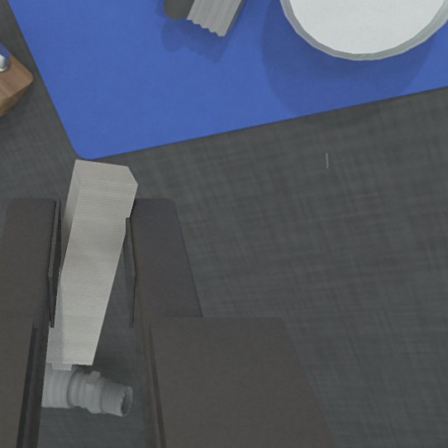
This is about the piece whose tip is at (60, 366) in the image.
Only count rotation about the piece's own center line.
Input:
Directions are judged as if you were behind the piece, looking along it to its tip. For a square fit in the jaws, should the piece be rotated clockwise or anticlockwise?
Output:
clockwise
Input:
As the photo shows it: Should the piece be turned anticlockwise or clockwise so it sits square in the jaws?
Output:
clockwise
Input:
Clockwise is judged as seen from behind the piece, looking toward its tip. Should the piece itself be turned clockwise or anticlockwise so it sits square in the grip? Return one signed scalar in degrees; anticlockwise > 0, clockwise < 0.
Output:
-9.6
